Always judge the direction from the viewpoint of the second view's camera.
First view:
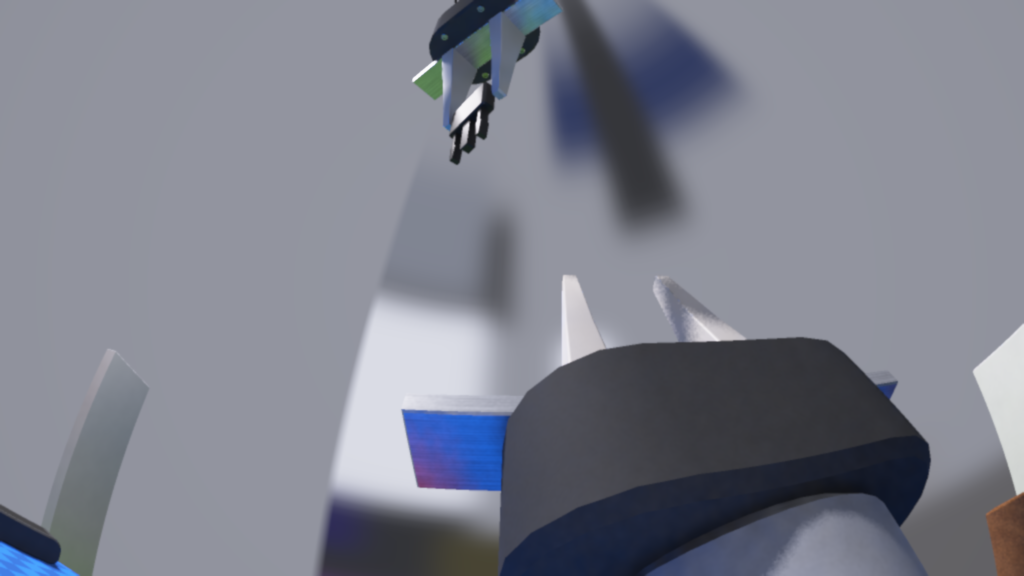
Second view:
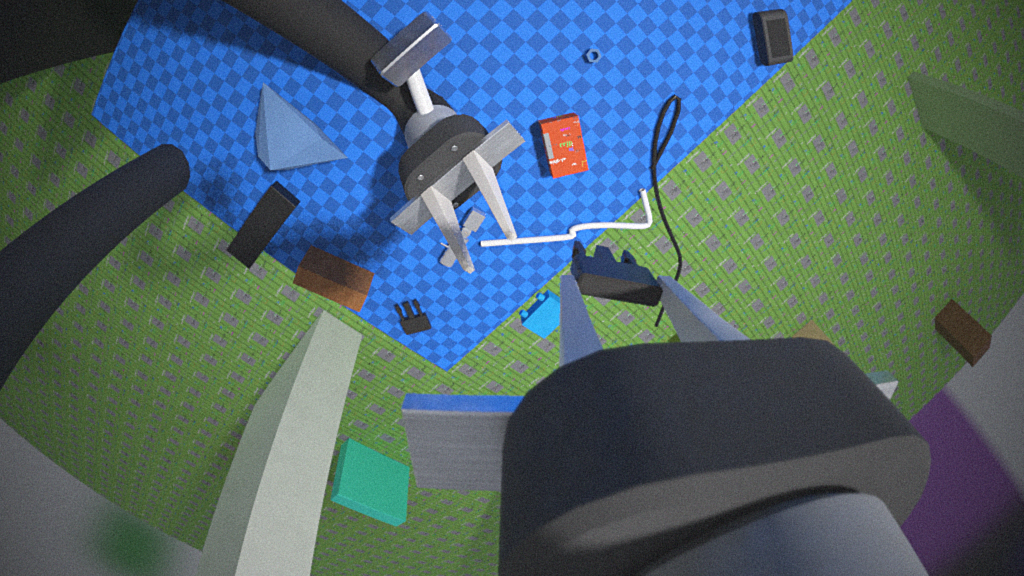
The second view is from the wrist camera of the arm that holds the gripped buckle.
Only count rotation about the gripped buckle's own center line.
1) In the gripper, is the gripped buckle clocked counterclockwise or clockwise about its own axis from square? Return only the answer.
clockwise
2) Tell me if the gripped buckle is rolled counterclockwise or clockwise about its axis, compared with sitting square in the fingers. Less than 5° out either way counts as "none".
clockwise
